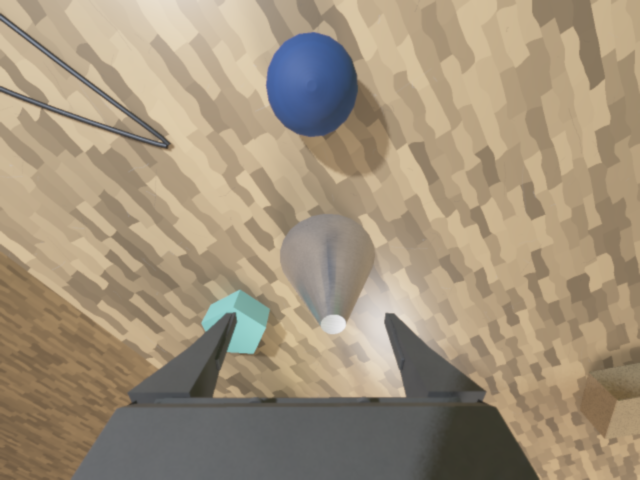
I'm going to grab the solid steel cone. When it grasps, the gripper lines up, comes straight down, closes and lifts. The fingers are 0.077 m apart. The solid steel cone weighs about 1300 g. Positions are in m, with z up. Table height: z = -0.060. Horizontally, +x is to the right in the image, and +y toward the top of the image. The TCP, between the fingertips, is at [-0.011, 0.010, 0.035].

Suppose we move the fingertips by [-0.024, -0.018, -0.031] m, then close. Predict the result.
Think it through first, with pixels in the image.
Open fingertips: [215, 305] and [334, 306]
Their height above the table: 0.064 m
Way in: a finger hits the solid steel cone at [336, 319].
Answer: A finger hits the solid steel cone on the way in.
